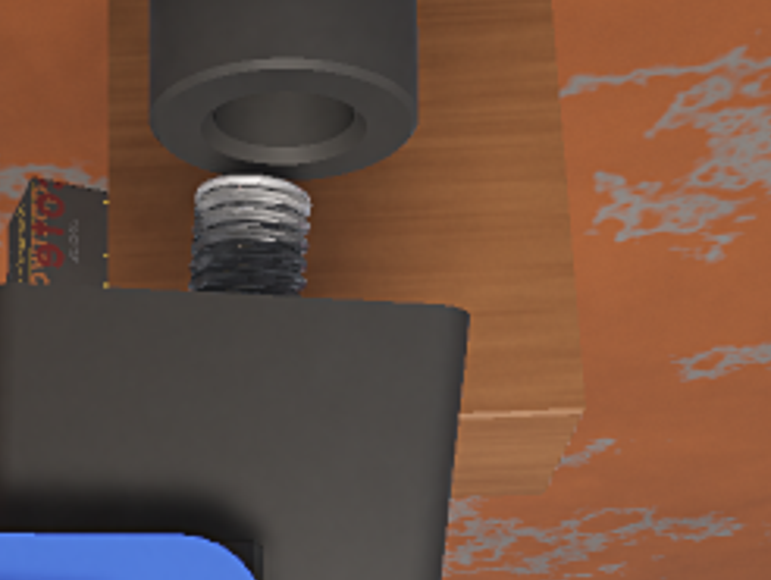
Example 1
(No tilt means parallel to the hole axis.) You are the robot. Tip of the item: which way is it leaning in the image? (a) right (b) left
a
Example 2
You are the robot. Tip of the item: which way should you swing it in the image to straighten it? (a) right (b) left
b
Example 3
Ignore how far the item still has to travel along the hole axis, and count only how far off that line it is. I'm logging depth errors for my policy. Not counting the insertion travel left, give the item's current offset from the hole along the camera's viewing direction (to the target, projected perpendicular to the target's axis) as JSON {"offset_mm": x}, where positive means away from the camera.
{"offset_mm": 6}
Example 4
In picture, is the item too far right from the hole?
No
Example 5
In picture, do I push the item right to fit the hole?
Yes
